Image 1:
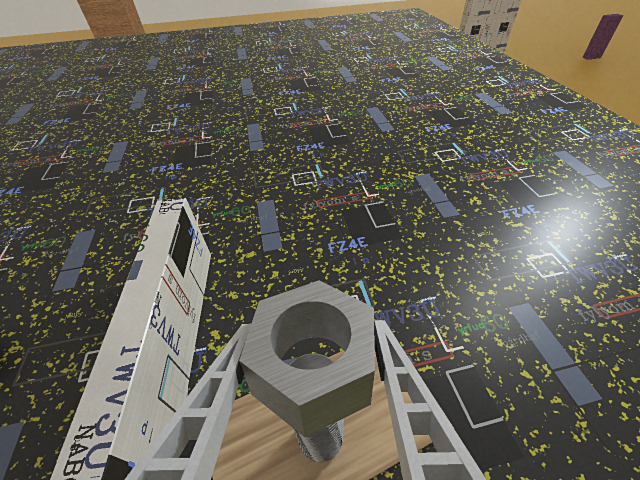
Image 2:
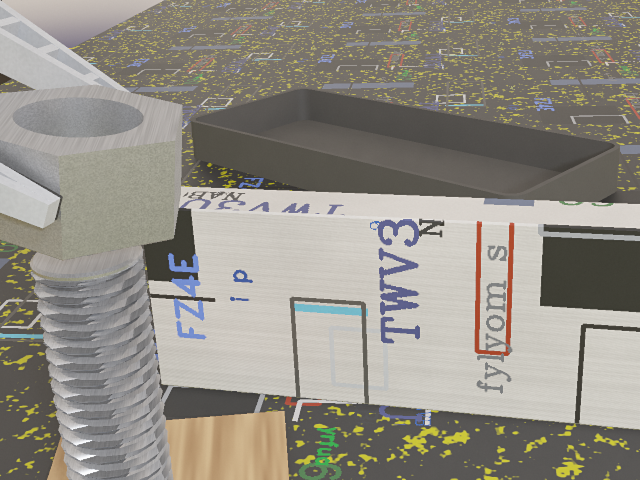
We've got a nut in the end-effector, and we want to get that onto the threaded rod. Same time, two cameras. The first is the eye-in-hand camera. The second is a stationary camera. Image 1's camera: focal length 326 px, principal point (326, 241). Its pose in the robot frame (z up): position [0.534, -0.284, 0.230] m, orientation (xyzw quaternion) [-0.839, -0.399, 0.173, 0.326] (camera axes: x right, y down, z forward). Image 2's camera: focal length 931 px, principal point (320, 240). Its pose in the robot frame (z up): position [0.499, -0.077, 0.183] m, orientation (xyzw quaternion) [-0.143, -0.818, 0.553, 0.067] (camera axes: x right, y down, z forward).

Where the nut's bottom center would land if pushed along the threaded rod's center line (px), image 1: (316, 378)
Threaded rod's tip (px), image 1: (312, 383)
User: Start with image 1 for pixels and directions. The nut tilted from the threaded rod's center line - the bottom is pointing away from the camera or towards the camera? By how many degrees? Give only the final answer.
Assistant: Towards, 8°
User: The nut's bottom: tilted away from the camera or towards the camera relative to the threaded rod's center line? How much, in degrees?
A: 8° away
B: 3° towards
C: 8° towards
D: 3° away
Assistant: C
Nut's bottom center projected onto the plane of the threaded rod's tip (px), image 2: (88, 255)
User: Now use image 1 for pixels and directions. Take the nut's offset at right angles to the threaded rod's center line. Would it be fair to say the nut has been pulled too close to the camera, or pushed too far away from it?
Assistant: pushed
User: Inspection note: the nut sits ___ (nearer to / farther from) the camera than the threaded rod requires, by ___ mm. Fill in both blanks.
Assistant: Farther from, 1.3 mm
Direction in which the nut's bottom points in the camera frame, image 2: [-0.08, 0.90, 0.42]
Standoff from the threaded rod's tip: 9.6 mm
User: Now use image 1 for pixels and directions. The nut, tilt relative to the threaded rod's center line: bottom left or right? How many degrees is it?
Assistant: Left, 2°
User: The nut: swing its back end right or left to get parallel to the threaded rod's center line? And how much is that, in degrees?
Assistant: Left, 2°
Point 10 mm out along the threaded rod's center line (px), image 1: (310, 372)
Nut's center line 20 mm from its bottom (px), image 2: (79, 118)
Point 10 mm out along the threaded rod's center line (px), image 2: (79, 207)
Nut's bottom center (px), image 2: (82, 212)
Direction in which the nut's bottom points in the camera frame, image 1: [0.03, 0.78, 0.63]
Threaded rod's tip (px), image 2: (86, 252)
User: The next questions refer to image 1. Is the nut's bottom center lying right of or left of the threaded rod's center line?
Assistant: Right
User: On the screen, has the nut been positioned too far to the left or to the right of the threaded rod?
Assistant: It has been positioned too far to the right.
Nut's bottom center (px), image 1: (314, 367)
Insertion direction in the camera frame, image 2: [0.05, 0.92, 0.38]
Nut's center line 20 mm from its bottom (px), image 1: (311, 333)
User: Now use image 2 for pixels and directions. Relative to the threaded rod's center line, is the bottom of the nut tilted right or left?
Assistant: Left
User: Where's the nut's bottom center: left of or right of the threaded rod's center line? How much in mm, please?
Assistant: Right, 0.4 mm
